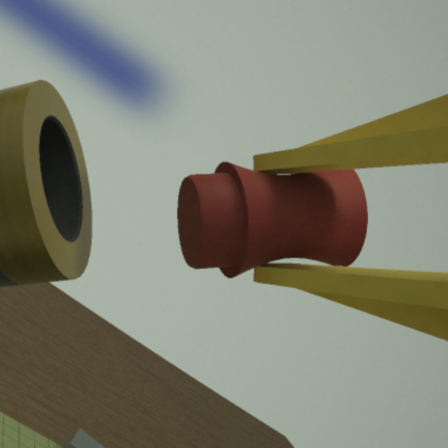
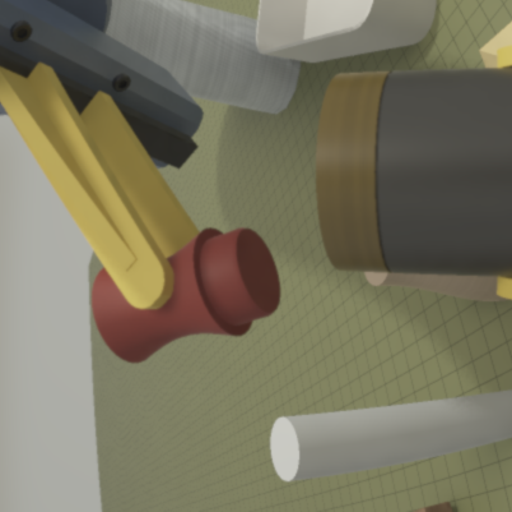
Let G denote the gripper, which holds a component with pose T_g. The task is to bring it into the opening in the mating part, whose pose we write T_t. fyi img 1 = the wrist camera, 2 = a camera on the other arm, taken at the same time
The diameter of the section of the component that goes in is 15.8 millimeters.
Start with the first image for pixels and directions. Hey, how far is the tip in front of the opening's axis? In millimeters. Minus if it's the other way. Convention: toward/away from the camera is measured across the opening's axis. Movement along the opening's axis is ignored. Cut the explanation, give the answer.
-14.3
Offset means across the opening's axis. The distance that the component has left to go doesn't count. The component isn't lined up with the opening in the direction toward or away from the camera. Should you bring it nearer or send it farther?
Nearer
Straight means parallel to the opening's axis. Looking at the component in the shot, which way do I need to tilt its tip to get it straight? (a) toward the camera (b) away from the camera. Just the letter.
b
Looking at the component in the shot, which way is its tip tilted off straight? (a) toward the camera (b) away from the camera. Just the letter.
a
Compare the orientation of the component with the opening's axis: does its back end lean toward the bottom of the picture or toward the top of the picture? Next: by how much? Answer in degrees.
6 degrees down
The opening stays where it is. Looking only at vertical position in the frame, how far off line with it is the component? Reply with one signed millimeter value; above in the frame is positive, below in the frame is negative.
-9.6 mm
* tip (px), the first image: x=188, y=222
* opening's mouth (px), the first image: x=63, y=178
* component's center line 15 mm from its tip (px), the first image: x=270, y=217
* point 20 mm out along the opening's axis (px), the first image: x=199, y=155
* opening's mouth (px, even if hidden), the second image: x=344, y=172
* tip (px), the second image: x=259, y=270
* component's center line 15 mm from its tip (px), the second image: x=187, y=293
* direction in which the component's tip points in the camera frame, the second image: [0.86, -0.35, -0.38]
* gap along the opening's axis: 16.0 mm
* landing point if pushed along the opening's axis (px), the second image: x=351, y=275
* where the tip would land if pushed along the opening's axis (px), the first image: x=96, y=235
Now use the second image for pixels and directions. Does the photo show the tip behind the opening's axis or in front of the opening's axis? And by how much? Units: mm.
6.4 mm behind
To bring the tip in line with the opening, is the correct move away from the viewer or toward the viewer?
toward
